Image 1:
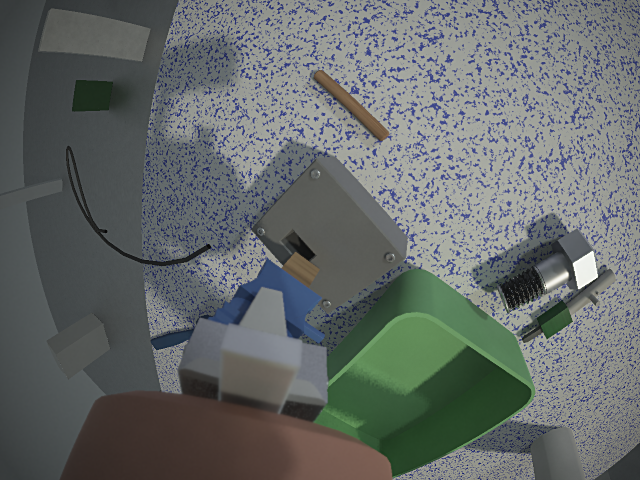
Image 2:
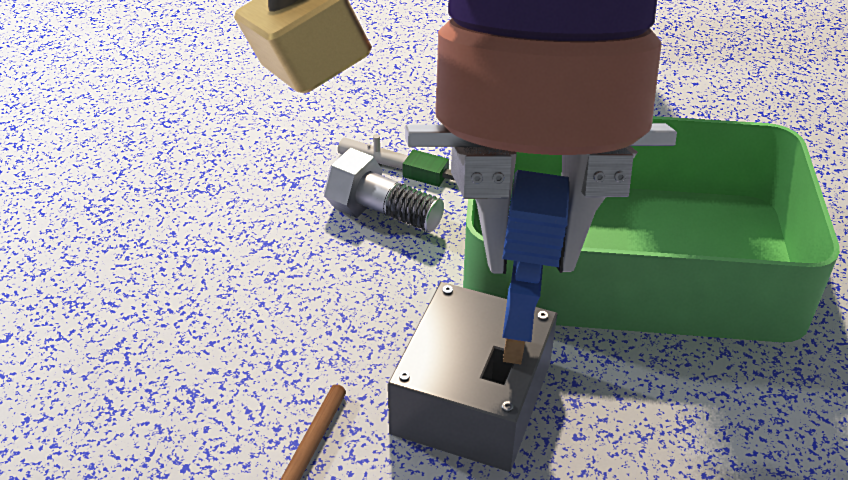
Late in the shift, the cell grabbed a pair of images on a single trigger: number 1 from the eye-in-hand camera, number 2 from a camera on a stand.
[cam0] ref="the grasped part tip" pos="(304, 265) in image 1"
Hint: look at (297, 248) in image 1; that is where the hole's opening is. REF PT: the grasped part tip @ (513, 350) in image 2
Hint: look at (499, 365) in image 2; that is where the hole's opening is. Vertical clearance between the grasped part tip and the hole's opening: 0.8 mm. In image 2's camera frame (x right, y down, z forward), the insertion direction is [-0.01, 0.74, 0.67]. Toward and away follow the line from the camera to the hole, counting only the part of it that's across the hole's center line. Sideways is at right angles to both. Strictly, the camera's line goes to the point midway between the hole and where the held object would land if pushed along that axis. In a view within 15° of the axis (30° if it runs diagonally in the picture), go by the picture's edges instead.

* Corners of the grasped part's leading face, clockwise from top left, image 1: (296, 252), (319, 268), (312, 277), (289, 261)
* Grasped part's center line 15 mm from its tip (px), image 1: (294, 278)
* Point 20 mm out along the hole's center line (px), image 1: (281, 262)
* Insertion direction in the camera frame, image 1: [0.32, -0.30, 0.90]
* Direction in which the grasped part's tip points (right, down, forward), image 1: [0.29, -0.38, 0.88]
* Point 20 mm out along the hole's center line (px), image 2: (502, 333)
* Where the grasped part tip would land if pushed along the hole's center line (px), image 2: (513, 351)
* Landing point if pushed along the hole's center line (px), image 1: (305, 264)
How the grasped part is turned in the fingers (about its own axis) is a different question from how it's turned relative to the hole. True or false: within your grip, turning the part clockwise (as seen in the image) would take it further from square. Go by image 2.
True
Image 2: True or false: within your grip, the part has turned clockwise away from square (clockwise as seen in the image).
True
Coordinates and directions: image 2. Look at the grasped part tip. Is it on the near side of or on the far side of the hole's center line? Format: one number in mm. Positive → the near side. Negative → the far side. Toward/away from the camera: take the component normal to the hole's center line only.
-8.4
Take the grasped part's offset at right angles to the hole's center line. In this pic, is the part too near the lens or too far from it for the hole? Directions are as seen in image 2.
Too far
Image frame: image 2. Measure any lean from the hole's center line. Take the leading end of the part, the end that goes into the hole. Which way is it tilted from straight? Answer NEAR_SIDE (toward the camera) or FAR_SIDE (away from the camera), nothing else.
NEAR_SIDE
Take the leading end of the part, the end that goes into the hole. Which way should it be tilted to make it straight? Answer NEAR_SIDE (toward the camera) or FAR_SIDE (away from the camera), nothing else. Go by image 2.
FAR_SIDE
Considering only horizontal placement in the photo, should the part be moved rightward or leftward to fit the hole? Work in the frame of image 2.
It should be moved leftward.
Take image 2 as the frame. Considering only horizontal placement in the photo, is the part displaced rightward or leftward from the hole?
It's displaced rightward.
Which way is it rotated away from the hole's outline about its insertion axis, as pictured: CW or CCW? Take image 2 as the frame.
CCW
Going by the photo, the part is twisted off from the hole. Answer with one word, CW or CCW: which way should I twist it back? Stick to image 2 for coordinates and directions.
CW
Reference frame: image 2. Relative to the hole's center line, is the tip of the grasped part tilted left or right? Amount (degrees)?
3° left
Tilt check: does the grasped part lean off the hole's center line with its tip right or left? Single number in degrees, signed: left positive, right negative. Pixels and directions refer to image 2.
3
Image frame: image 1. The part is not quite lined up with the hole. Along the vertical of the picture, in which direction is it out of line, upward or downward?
Downward
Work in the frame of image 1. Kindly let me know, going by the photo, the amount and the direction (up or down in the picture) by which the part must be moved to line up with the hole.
Up, 9.3 mm
